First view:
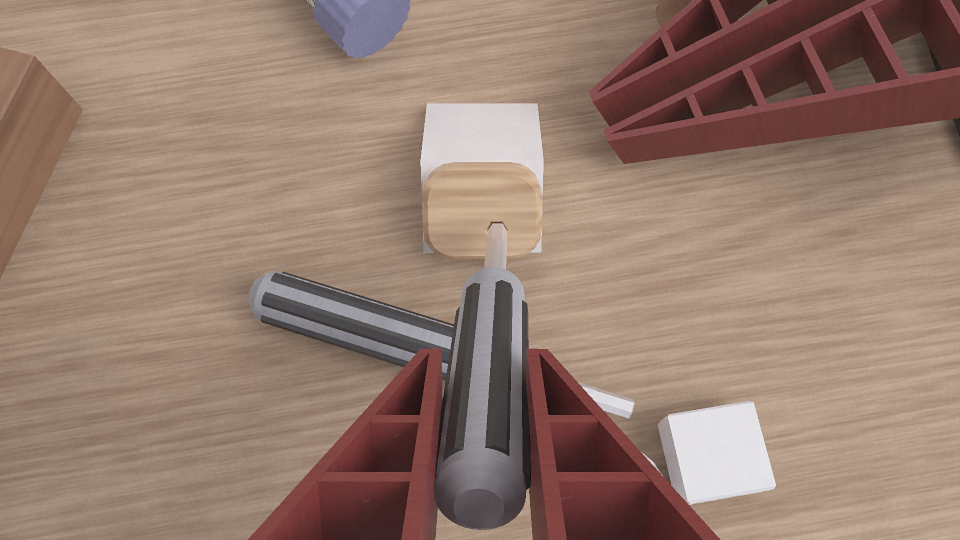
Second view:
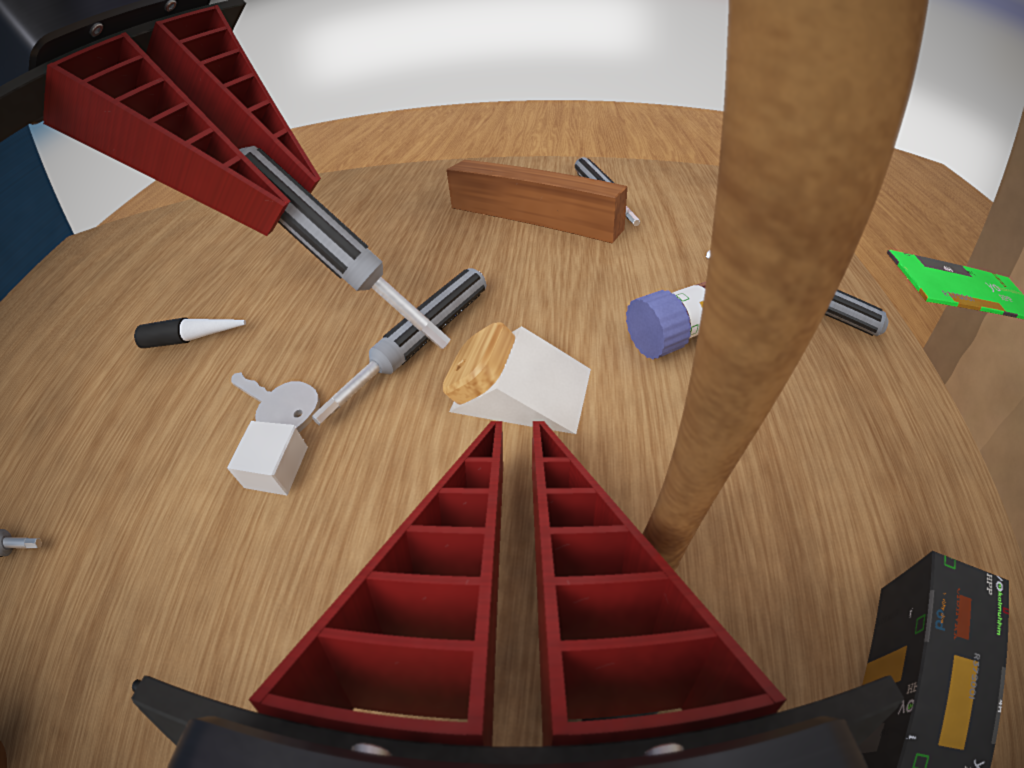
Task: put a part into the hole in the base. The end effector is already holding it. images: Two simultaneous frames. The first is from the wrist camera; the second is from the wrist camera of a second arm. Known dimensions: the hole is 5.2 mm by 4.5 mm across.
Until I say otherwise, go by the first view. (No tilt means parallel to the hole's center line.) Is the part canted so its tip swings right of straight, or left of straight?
Right
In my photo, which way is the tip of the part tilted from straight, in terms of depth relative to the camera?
Toward the camera
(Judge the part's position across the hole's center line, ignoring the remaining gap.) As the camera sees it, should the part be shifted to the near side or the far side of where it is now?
the far side
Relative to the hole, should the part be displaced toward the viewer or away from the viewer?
Away from the viewer
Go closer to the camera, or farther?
Farther.
